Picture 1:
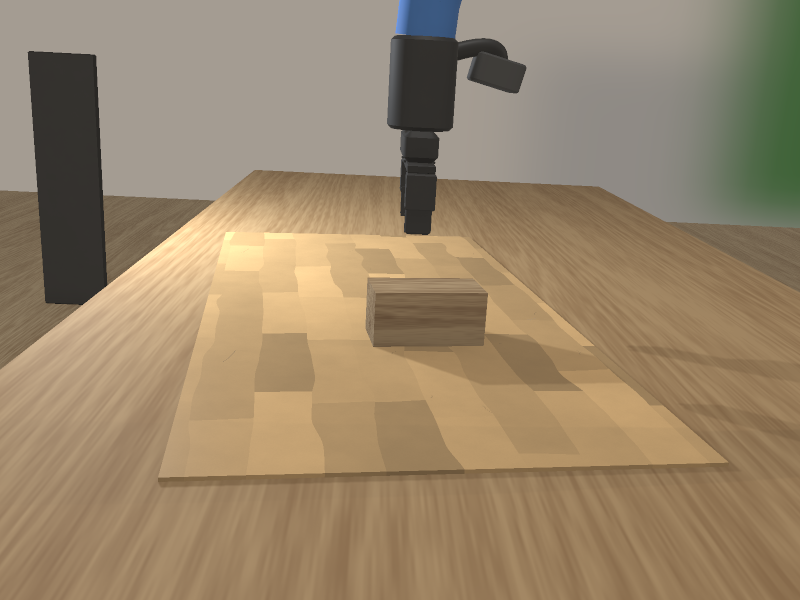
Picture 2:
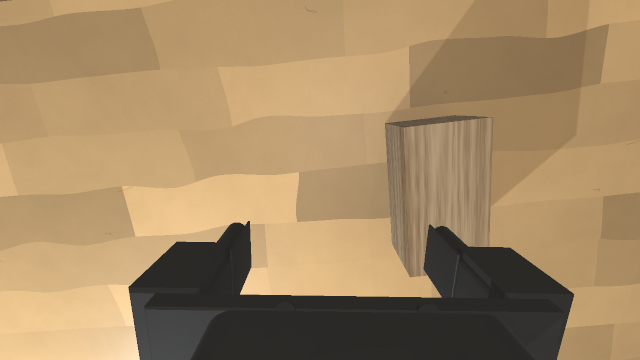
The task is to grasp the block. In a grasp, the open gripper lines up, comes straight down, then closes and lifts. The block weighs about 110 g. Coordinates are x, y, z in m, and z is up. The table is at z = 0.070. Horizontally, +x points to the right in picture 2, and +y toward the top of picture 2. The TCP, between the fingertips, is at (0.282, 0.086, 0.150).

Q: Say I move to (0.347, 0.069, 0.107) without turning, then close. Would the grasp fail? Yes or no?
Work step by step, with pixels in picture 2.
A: Open fingertips: (378, 236) and (505, 238)
Their height above the table: 0.037 m
Way in: clear.
The fingers overlap it by 0.007 m from their tips.
Width at the pads: 0.048 m
Once gripped, the pads press on it about 5° from head-on.
Weight: about 110 g
Center of mass: (433, 191), 0.024 m horizontally from the middle of where it's gripped
The pads can hold that.
Answer: No
